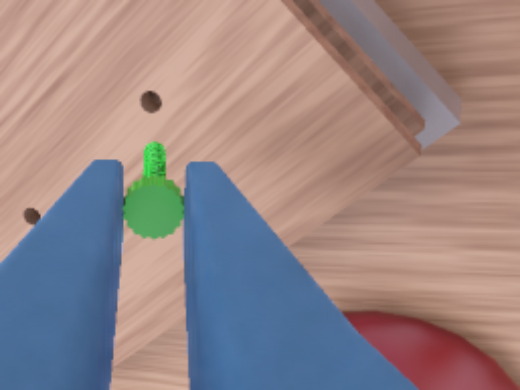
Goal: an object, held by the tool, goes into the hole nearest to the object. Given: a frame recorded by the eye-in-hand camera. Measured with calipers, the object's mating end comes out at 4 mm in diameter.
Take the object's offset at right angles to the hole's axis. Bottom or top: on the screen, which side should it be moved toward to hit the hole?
top
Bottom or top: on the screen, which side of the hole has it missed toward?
bottom
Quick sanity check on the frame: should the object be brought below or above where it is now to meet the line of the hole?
Above
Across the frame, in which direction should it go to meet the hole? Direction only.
left
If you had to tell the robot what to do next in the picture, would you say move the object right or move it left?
I'd say move it left.
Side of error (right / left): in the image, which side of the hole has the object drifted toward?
Right
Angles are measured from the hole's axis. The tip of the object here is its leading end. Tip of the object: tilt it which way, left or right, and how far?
19° to the right
